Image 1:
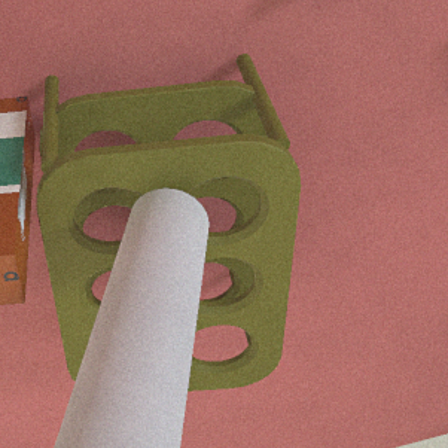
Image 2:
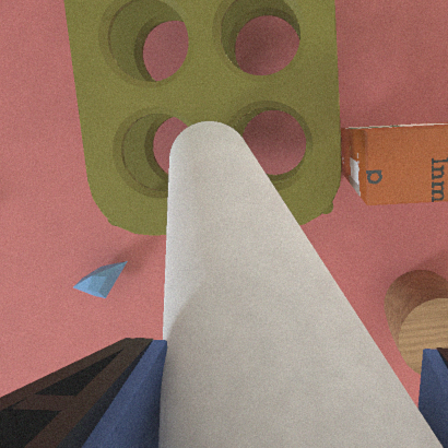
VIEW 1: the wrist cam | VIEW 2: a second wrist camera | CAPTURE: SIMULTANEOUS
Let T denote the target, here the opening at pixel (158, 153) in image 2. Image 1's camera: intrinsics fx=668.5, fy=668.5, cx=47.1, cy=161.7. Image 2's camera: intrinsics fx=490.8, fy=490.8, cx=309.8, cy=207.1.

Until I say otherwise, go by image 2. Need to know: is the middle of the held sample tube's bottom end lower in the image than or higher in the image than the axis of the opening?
lower

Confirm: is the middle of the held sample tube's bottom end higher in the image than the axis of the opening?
no

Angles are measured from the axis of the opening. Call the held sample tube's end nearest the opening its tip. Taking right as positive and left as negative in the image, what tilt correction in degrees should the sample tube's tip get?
14°

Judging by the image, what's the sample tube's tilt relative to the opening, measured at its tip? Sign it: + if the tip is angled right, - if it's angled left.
-14°

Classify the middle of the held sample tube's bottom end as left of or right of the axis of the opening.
right

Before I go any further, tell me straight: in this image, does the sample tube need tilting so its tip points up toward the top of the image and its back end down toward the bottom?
No
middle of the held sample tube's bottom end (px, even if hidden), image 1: [169, 220]
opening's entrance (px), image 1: [222, 212]
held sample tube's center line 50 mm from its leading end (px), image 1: [143, 335]
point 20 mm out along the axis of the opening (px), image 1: [236, 260]
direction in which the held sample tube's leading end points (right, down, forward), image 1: [0.27, -0.45, 0.85]
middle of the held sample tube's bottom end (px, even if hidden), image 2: [210, 159]
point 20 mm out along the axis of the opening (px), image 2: [135, 157]
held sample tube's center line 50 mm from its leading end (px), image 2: [226, 219]
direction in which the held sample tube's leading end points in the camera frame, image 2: [-0.25, -0.33, 0.91]
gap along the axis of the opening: 0.5 cm
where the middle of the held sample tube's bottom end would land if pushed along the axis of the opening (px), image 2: [212, 158]
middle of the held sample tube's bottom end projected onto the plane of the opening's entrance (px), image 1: [167, 210]

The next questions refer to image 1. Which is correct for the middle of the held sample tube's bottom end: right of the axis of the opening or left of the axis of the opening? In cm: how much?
left, 1.6 cm

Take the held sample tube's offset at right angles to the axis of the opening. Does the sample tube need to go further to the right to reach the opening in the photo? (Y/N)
Y
